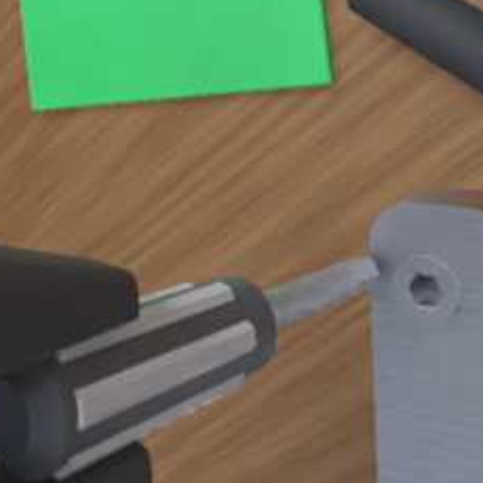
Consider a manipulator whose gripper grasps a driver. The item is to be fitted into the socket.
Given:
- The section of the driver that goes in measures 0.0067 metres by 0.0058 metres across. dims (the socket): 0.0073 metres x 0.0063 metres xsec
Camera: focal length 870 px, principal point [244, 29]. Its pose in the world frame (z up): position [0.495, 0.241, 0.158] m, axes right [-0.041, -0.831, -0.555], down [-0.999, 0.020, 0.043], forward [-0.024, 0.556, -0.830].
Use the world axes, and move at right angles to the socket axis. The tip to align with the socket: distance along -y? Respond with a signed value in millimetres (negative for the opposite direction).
+12.0
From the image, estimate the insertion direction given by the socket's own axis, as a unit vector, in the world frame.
[0.00, 0.00, -1.00]
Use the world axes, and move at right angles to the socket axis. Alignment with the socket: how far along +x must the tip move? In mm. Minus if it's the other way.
-2.8
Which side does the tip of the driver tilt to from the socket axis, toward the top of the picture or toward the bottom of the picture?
Down
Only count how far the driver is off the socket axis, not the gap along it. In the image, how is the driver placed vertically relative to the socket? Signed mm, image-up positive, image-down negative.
+2.2 mm
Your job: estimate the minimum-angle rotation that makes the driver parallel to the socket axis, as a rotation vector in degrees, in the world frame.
[2, -4, 0]
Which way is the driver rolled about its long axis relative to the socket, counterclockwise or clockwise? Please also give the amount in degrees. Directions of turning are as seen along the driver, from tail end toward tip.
Counterclockwise, 2°
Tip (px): [365, 271]
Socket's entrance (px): [424, 291]
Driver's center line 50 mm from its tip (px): [218, 331]
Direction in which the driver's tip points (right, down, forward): [0.58, 0.03, 0.81]
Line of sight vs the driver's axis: 30°
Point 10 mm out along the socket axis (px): [404, 306]
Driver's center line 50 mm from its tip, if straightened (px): [226, 358]
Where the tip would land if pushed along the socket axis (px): [369, 269]
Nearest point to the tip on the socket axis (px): [421, 293]
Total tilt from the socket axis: 5°
